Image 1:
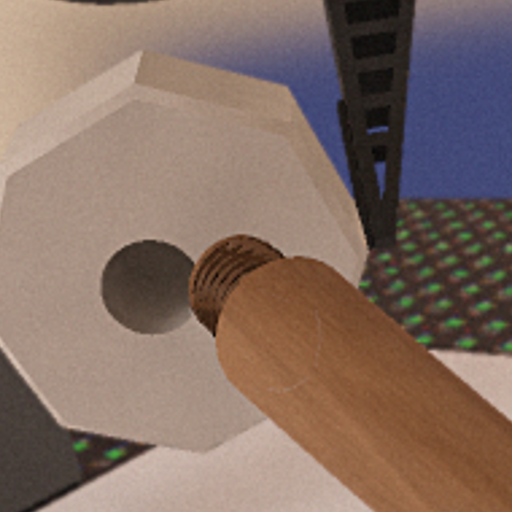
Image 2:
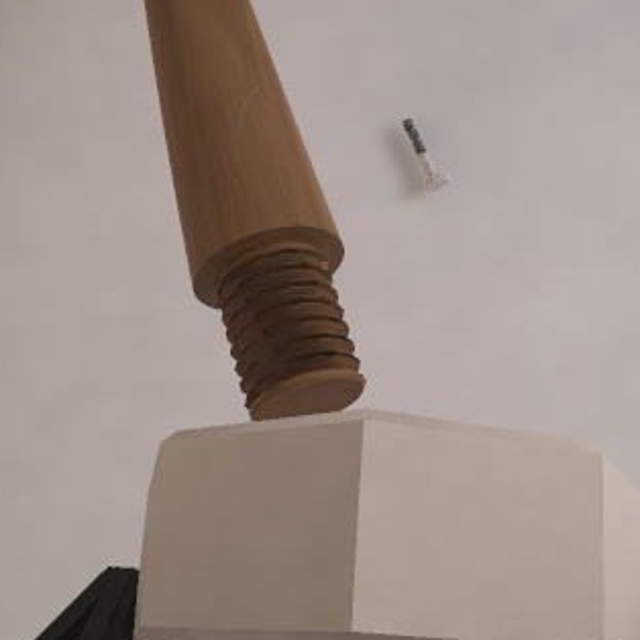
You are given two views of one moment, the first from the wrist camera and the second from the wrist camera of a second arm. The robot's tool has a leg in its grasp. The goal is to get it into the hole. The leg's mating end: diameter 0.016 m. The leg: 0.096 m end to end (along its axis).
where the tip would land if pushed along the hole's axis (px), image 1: [234, 256]
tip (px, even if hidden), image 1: [235, 283]
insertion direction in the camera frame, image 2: [-0.03, 0.93, -0.36]
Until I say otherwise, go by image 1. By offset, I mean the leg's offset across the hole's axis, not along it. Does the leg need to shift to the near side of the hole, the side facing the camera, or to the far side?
far
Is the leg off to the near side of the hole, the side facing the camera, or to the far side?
near
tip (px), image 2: [308, 404]
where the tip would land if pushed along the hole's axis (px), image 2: [302, 478]
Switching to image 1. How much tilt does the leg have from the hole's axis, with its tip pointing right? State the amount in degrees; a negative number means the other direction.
-20
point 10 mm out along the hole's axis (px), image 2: [420, 413]
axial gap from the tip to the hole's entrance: 10 mm
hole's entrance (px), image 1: [151, 288]
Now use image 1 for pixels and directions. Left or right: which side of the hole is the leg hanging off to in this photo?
right
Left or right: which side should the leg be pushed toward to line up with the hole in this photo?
left
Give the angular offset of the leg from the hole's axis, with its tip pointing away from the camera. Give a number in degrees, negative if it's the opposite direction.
+6
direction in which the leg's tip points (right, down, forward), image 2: [0.33, 0.89, -0.33]
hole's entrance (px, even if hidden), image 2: [417, 488]
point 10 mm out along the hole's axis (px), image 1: [148, 316]
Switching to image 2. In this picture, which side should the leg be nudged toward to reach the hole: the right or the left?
It should be nudged toward the right.
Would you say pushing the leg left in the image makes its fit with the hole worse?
Yes
